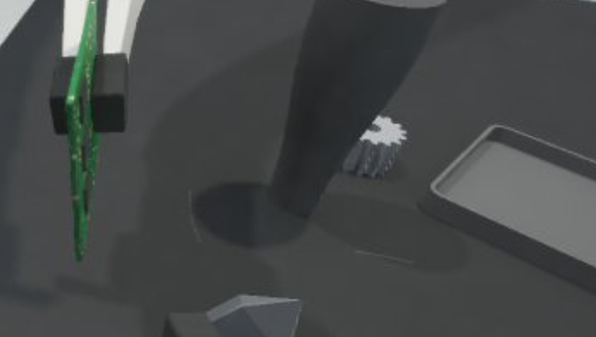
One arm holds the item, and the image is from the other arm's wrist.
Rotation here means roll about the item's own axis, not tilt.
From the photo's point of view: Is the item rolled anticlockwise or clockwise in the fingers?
Clockwise
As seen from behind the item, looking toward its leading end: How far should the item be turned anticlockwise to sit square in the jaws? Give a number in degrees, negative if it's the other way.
-2
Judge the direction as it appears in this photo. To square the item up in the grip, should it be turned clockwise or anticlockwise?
Anticlockwise
